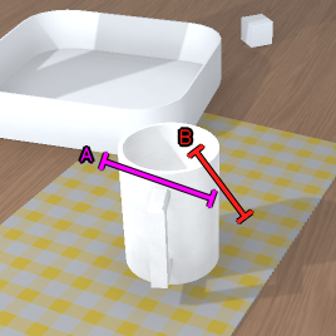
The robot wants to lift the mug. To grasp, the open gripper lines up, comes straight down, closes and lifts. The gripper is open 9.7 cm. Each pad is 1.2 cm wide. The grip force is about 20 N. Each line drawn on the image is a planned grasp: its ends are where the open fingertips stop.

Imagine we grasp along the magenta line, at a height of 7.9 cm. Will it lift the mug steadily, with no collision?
Yes.
